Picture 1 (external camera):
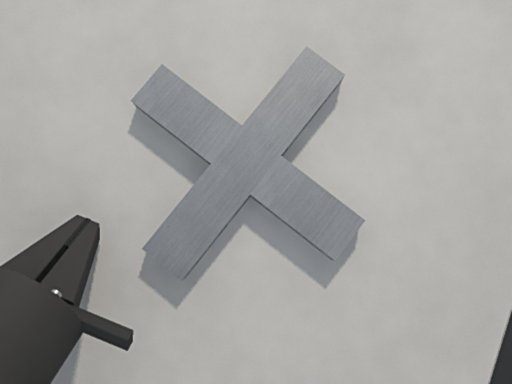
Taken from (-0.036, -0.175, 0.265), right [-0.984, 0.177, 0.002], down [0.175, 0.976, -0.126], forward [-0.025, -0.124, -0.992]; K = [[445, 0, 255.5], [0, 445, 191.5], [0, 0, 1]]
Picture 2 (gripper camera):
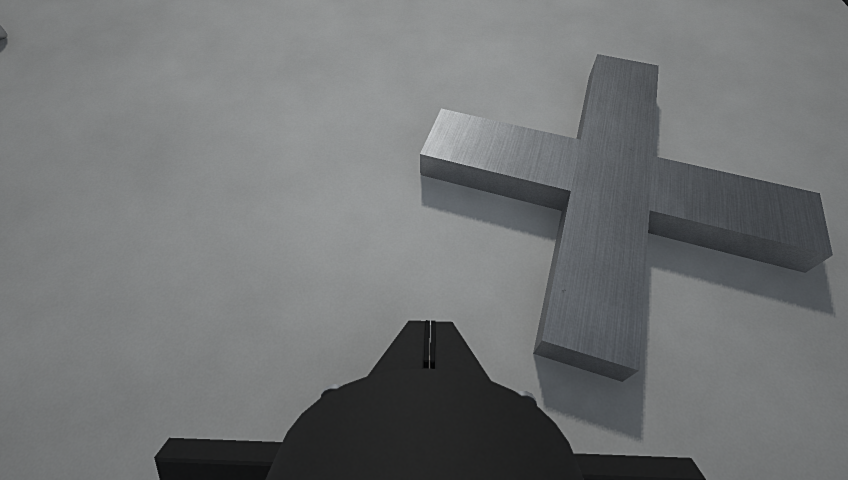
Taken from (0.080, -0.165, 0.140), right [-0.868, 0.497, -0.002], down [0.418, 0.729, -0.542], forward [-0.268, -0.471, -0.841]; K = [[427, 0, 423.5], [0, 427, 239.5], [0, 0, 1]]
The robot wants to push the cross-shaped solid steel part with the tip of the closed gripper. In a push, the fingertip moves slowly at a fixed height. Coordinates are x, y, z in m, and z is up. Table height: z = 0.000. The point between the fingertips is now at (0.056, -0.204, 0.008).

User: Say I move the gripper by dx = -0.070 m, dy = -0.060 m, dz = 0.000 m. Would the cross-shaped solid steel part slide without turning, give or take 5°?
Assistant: No.

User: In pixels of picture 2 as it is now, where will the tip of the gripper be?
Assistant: (501, 144)

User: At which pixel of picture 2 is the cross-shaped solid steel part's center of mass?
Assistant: (607, 183)

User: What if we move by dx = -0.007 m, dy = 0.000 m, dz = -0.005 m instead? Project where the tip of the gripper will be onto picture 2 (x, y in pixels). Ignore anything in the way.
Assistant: (447, 335)
